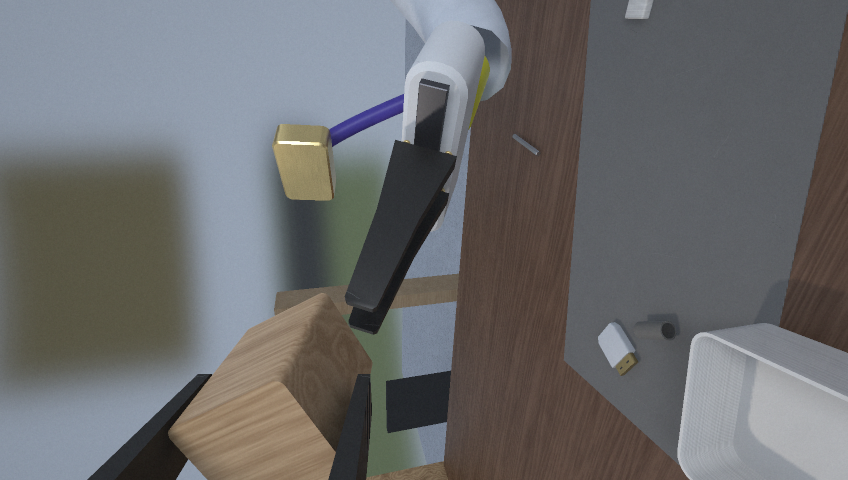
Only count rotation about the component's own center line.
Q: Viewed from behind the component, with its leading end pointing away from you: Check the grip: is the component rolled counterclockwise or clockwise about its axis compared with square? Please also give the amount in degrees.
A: 28° counterclockwise
